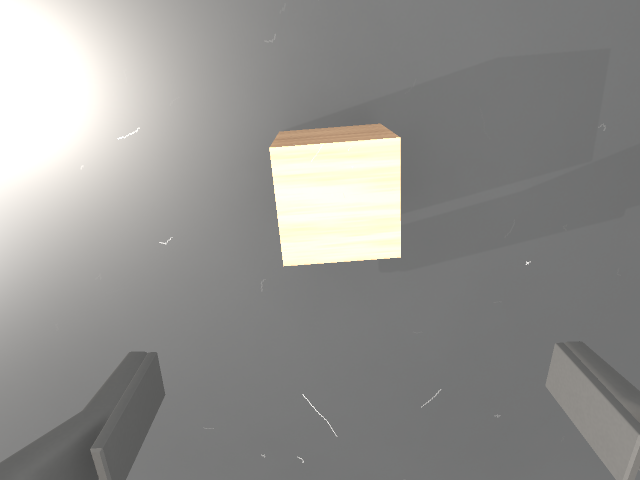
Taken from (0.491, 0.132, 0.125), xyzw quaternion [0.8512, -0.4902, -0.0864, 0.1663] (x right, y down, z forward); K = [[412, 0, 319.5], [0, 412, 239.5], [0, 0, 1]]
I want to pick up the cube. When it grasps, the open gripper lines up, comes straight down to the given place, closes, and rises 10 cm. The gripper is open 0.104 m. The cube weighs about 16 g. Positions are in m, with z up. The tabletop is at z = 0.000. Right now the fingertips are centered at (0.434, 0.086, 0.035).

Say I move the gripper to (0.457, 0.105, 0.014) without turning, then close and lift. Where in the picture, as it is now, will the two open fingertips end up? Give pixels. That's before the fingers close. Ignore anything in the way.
(153, 241) and (513, 234)

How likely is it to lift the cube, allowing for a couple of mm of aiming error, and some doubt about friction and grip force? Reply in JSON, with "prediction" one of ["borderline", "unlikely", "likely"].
{"prediction": "likely"}
